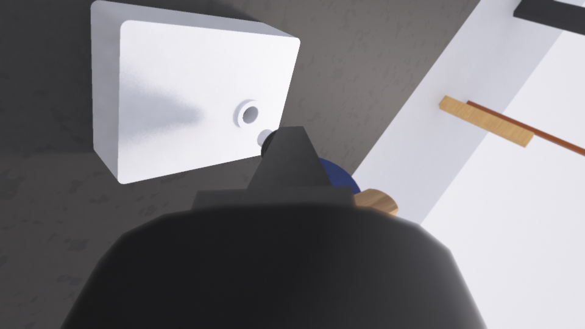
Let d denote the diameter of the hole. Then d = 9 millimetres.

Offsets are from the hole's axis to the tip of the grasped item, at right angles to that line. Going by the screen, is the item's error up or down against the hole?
The error is down on the screen.
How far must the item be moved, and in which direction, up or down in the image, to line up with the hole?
5 mm up
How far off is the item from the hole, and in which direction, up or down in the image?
5 mm down
